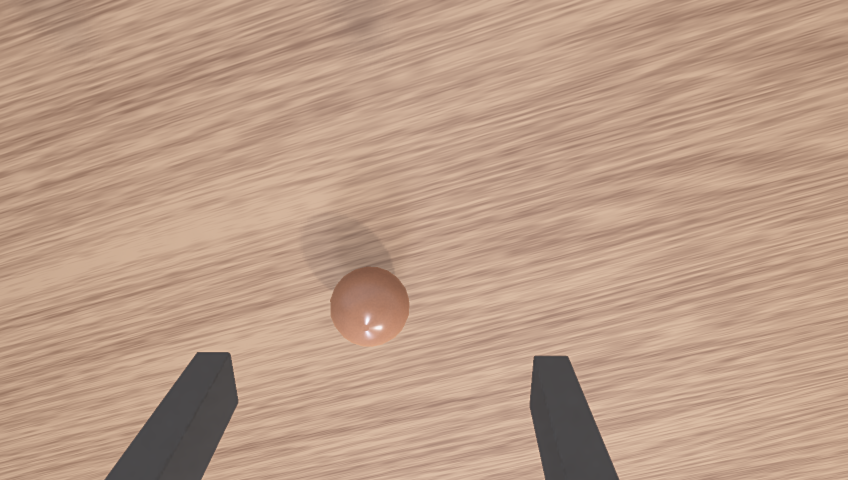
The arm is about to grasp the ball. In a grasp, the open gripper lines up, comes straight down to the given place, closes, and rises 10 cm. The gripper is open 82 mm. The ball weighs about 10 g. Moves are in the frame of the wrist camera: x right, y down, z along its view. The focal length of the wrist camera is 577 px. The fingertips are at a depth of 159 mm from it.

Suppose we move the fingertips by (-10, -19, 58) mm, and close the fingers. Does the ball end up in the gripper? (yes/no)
no

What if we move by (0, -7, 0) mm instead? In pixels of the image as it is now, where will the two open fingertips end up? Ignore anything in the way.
(234, 354) and (531, 357)

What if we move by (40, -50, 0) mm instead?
(378, 197) and (676, 198)

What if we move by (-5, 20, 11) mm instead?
(227, 437) and (505, 441)

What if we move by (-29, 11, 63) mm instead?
(213, 367) and (426, 369)
